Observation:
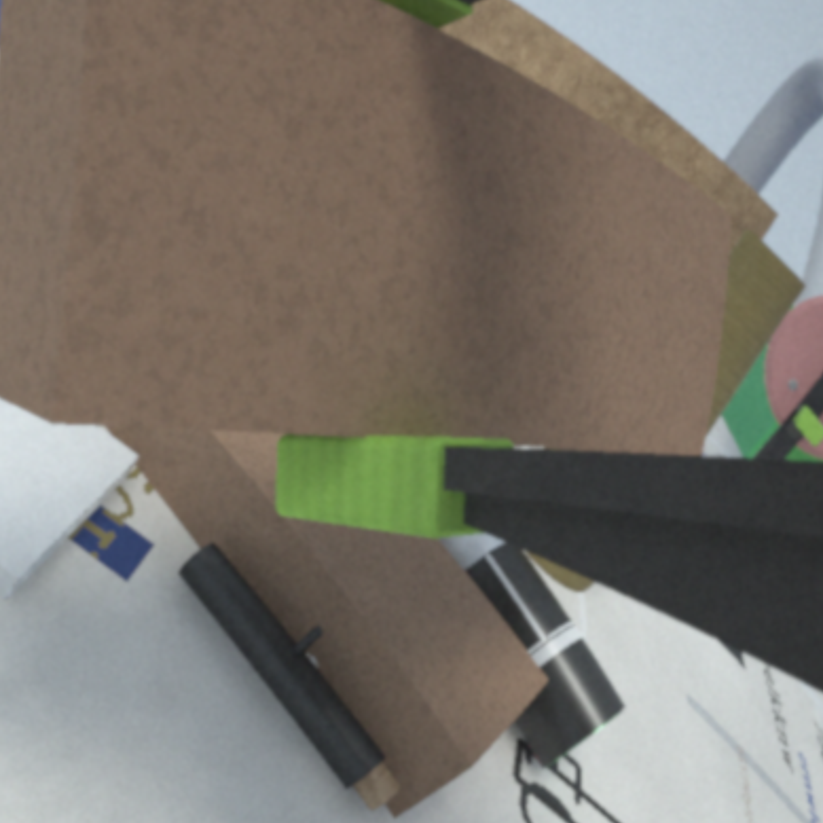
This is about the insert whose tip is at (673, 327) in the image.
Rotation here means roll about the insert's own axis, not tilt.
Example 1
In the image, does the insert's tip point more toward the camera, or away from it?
Away

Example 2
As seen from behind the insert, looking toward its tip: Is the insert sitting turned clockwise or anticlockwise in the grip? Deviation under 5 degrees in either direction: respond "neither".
Clockwise
